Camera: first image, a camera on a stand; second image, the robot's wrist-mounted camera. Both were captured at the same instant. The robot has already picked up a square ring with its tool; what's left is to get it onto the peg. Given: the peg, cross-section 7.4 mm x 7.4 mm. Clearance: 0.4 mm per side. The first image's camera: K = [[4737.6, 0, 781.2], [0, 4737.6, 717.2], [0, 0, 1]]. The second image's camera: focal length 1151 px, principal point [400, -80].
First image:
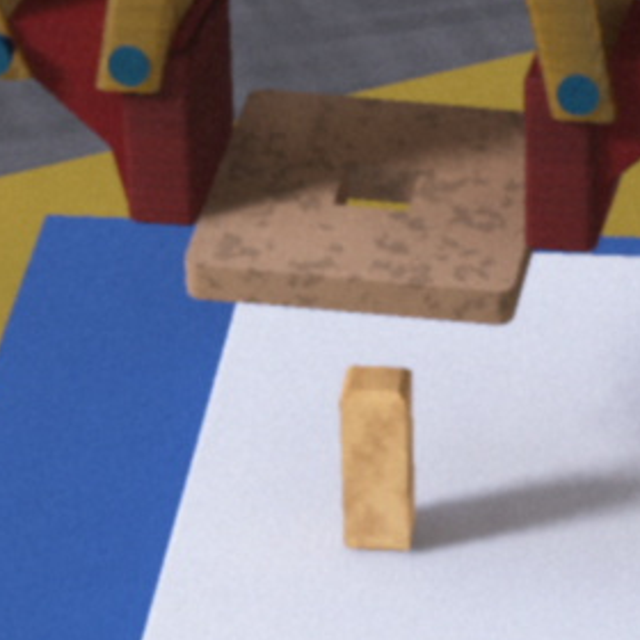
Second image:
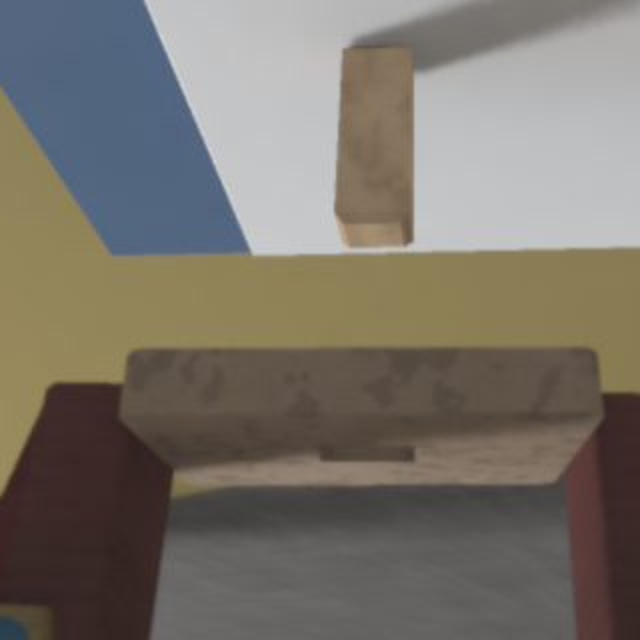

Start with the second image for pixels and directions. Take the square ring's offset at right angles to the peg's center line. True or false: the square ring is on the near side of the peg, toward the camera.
True

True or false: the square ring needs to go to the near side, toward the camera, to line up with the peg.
False

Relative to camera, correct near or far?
Far

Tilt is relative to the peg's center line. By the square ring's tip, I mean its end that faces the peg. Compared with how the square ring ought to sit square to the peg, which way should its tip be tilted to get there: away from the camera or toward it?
Away from the camera

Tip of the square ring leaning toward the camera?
Yes
